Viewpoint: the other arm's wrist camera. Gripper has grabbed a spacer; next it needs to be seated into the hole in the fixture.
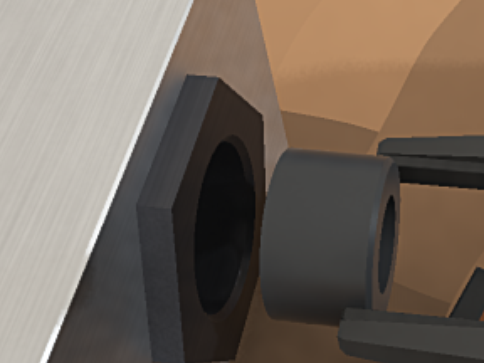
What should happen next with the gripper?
It's lined up and straight, so push it straight in.

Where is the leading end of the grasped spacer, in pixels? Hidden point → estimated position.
[284, 234]

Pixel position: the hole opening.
[227, 229]

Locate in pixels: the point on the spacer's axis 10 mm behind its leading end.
[350, 240]

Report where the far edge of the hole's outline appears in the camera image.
[252, 231]

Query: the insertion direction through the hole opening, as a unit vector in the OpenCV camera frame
[-0.99, -0.10, 0.10]

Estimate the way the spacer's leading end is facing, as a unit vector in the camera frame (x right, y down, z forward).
[-0.99, -0.10, 0.09]

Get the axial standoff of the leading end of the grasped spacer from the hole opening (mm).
8.9 mm

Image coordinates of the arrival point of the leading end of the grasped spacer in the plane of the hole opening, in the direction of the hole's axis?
[227, 228]

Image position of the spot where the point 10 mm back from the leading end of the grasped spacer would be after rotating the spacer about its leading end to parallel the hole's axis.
[350, 240]
